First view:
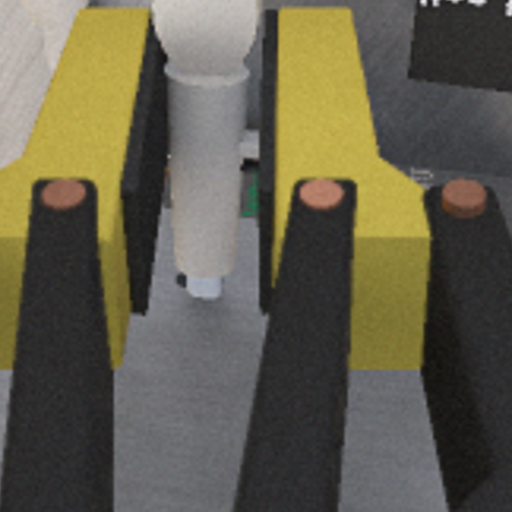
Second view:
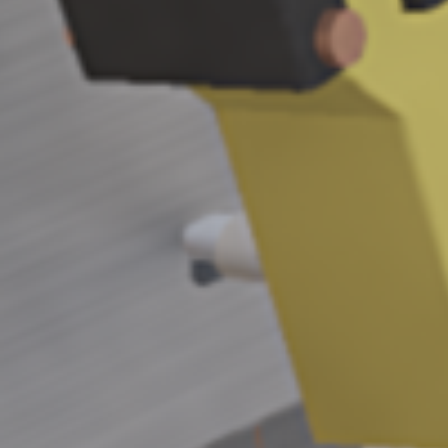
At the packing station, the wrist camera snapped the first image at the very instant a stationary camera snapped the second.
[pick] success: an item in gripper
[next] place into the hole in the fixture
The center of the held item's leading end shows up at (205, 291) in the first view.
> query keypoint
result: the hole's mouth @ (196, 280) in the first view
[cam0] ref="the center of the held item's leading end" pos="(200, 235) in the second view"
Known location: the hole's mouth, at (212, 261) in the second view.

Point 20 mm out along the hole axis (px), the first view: (192, 175)
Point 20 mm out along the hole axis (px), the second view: (394, 279)
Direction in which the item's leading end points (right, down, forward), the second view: [-0.82, -0.08, 0.56]
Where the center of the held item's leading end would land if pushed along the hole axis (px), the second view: (192, 234)
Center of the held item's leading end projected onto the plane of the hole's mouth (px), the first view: (205, 295)
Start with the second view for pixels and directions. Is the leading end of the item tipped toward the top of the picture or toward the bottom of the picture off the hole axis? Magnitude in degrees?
Up, 2 degrees
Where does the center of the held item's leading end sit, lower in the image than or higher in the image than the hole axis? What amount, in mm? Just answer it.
Higher, 2 mm
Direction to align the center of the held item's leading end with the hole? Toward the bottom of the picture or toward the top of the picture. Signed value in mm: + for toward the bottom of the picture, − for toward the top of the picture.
2
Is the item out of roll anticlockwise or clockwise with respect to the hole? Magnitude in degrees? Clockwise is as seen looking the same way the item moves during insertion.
Anticlockwise, 5 degrees
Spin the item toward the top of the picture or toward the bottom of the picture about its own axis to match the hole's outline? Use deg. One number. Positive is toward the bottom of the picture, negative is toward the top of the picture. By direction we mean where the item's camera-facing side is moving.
-5
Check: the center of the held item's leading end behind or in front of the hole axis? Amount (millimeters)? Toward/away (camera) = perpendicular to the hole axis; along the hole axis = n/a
In front, 3 mm
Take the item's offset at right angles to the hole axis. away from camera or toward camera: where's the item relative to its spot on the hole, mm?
toward camera, 3 mm
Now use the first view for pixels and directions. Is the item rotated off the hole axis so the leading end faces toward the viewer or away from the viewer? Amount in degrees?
Toward, 1 degree
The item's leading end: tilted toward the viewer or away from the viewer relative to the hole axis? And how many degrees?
Toward, 1 degree
